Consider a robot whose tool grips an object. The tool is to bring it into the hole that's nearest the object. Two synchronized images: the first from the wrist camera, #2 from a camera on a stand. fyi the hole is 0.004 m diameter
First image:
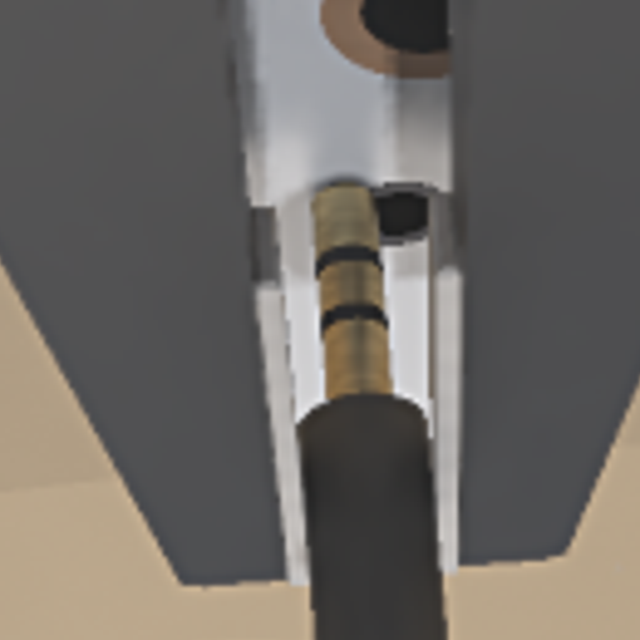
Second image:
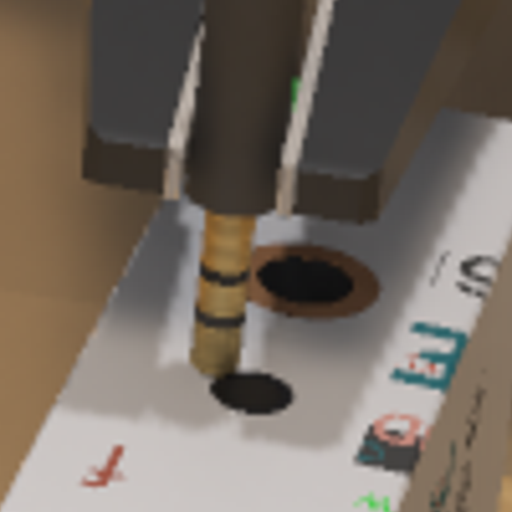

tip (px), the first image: (343, 196)
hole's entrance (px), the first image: (398, 213)
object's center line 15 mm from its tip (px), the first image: (364, 443)
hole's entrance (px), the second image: (252, 392)
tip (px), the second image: (213, 368)
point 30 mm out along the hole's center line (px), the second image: (295, 10)
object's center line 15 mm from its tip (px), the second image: (234, 181)
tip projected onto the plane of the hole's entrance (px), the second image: (213, 370)
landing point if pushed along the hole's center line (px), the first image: (342, 193)
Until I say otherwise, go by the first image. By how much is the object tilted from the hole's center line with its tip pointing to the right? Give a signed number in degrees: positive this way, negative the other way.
0.0
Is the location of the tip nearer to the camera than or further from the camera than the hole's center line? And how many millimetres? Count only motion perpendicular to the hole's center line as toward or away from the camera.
2.2 mm nearer
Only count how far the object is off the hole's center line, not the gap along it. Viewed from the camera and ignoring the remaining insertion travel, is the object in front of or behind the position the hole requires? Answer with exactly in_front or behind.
in_front
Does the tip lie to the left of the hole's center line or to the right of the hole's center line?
left
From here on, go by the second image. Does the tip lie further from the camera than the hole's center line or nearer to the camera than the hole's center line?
further
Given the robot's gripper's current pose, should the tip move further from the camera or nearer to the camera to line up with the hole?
nearer
